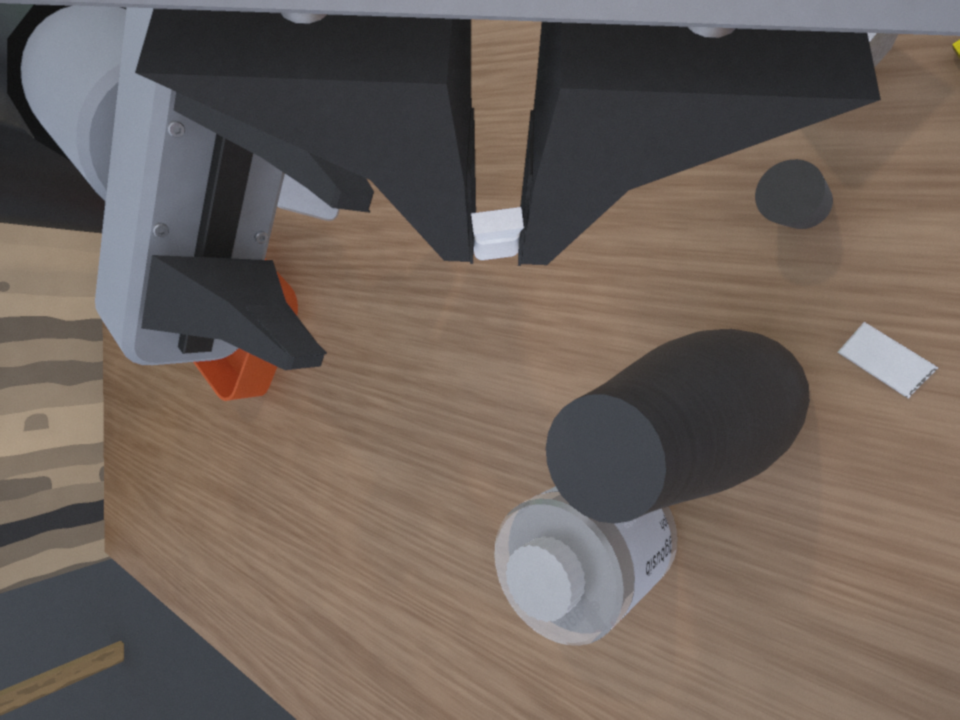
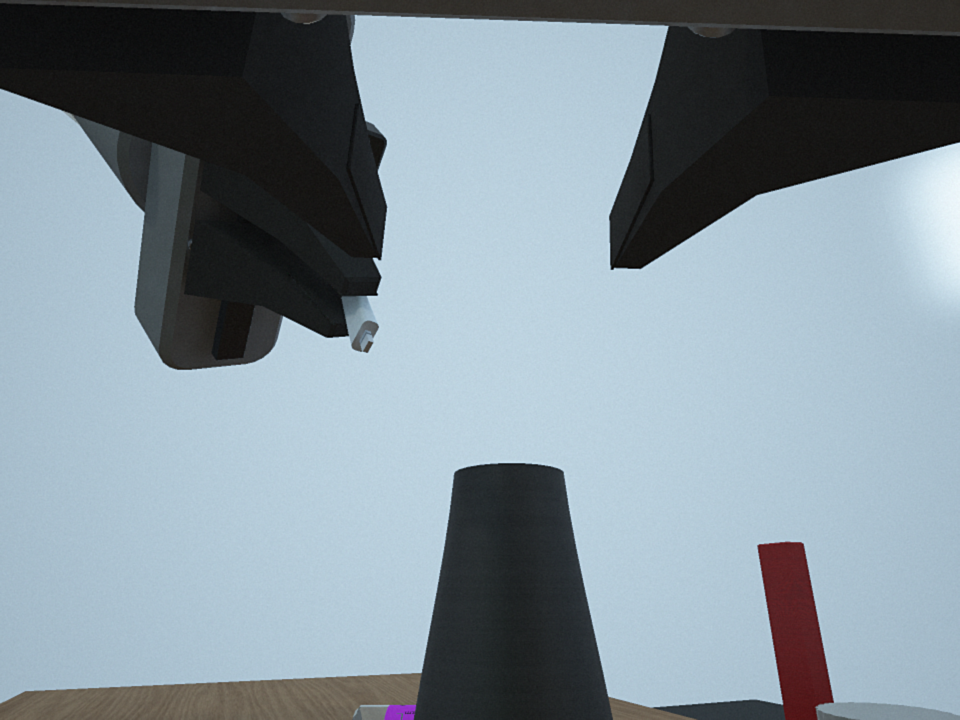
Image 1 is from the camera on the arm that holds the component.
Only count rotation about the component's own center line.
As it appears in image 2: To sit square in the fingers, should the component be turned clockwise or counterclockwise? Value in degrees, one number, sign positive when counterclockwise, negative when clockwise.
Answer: +10
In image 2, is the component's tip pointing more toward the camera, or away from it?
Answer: Toward
